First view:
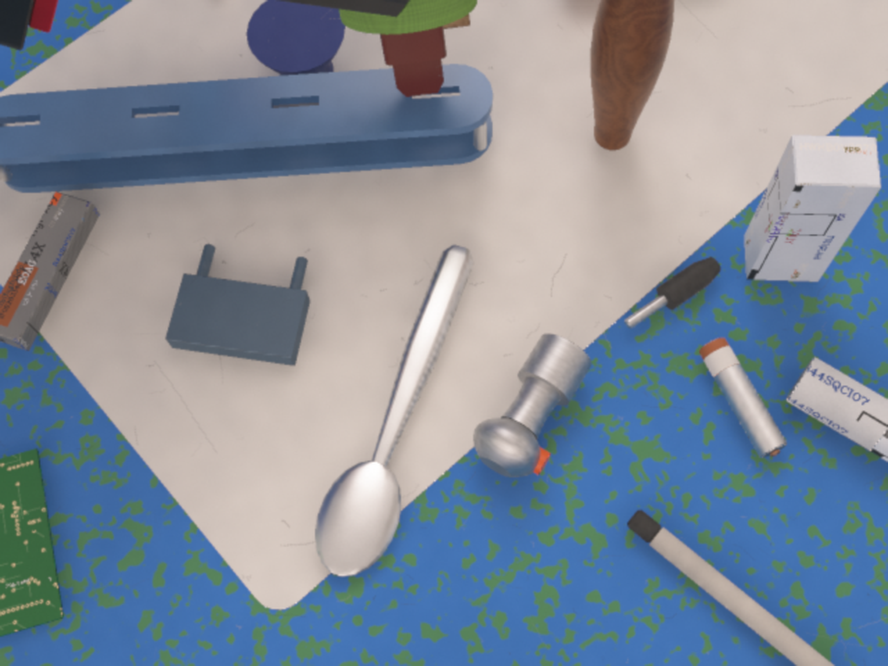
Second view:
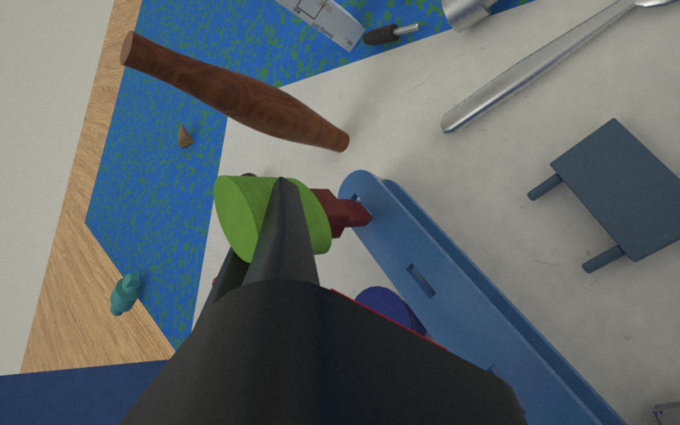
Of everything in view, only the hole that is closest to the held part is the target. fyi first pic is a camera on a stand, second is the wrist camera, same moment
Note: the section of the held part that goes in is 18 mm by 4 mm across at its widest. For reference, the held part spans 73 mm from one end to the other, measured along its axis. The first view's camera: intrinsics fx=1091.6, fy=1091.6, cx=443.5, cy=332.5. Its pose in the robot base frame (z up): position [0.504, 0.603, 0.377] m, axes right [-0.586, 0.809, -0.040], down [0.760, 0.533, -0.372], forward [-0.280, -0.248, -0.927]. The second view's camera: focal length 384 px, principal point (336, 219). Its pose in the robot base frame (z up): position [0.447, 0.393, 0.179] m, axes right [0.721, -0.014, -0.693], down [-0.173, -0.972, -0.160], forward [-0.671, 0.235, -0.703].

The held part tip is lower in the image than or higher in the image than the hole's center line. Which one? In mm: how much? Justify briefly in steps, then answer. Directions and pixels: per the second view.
Leading end at (365, 212), hole at (360, 206)
Gap along the axis ≈ 0.7 mm
Pushed straight in, it lands at (366, 212)
Its miss has a component of 4.3 px down in the image
Scale that way ≈ 1.88 px/mm
Offset = 4.3 / 1.88 = 2.3 mm
So: 2.3 mm lower
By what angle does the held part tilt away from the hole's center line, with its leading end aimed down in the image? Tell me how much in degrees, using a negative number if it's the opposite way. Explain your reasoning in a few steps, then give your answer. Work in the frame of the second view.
Leading end at (365, 212)
50 mm back along its center line: (283, 214)
If it were straight, that would be at (291, 192)
The difference has a component of 24.2 px down in the image
At about 2.27 px/mm, that's 24.2 / 2.27 = 10.7 mm
Its back end leans asin(10.7 / 50) = 12° that way, so its leading end points up in the image
So: -12
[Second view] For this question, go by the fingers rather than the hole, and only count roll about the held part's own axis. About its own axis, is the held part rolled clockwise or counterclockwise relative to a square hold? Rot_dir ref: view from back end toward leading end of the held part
Counterclockwise
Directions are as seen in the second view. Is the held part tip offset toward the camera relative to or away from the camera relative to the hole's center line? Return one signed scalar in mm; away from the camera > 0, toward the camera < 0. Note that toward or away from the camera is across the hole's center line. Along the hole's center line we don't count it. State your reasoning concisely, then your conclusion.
The second view: leading end at (365, 212), hole at (360, 206)
The first view: leading end at (421, 92), hole at (435, 92)
Let g be the gap along the axis, d the offset away from the second view's camera, and s the offset downward in the second view
s ≈ 2.3 mm
In the second view it looks -3.1 mm out along the axis: 0.67 g + 0.74 d - 0.01 s = -3.1
In the first view it looks -5.3 mm across the axis (right is positive): 0.89 d - 0.46 s = -5.3
Solving: g = 0.7 mm, d = -4.8 mm
So: -4.8
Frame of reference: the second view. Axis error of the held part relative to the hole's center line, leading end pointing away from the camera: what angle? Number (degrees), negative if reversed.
-4
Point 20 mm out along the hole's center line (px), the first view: (433, 60)
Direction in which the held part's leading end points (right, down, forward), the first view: [0.10, 0.56, 0.82]
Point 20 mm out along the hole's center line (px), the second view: (335, 199)
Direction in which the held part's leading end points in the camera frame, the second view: [0.77, -0.04, 0.63]
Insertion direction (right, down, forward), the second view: [0.69, 0.16, 0.70]
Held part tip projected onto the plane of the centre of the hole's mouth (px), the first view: (421, 93)
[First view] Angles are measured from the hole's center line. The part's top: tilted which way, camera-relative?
Away from the camera.
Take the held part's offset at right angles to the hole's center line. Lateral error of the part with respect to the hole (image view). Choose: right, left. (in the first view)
Left
